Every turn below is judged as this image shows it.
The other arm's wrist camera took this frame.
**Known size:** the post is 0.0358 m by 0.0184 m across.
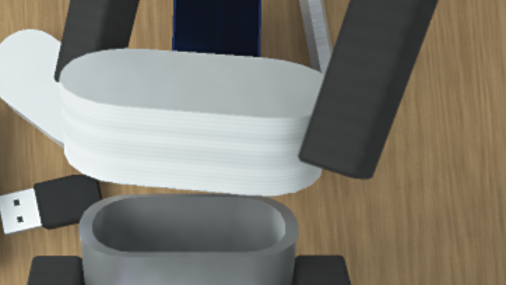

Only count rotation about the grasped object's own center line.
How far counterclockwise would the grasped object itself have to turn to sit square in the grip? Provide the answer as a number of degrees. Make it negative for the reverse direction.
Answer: -32
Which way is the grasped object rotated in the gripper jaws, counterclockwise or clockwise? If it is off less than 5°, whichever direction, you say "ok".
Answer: counterclockwise
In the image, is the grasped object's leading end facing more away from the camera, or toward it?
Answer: away
